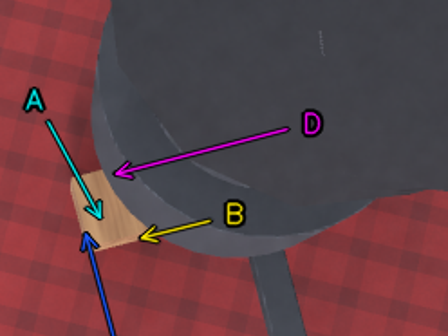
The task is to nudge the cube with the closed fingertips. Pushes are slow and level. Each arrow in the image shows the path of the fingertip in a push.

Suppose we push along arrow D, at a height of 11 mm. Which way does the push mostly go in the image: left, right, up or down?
left

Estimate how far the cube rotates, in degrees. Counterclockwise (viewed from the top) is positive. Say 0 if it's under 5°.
34
